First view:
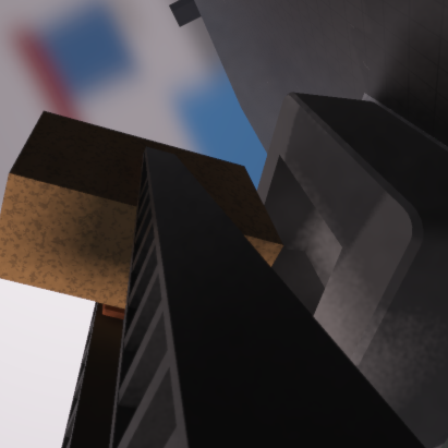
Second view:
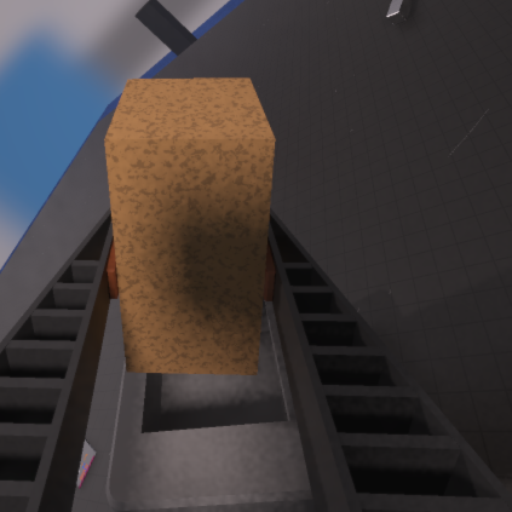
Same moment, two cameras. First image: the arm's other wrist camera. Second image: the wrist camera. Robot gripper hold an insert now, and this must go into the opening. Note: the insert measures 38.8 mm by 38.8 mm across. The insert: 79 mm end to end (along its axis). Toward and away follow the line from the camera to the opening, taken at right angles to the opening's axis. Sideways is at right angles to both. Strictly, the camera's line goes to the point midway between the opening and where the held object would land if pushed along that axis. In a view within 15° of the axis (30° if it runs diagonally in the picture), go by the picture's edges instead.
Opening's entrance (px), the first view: (286,245)
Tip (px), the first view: (238,242)
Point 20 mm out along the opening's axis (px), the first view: (227,239)
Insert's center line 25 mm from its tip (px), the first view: (170,224)
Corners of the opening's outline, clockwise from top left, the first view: (279,154), (342,247), (295,359), (251,245)
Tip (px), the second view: (190,314)
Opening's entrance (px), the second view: (210,352)
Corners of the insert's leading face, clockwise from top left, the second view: (140,268), (240,269), (257,375), (126,372)
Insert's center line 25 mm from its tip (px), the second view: (190,257)
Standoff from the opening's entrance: 14.6 mm
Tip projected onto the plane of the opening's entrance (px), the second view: (198,344)
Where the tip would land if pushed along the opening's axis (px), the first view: (279,247)

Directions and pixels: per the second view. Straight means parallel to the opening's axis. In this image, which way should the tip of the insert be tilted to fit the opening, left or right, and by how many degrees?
Right, 9.9 degrees

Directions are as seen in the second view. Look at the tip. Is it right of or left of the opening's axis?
Left

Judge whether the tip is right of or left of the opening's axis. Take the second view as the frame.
Left

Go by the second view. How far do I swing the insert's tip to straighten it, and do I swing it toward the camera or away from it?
2.5°, toward the camera

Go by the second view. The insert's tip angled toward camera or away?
away

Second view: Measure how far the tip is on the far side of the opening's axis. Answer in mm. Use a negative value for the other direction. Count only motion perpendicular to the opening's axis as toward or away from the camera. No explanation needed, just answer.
4.0

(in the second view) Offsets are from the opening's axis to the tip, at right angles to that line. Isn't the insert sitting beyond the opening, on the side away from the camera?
Yes

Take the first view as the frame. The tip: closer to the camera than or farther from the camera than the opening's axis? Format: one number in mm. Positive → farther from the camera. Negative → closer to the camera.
5.2

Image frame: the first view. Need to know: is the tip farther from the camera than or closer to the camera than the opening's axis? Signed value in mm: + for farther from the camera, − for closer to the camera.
5.2
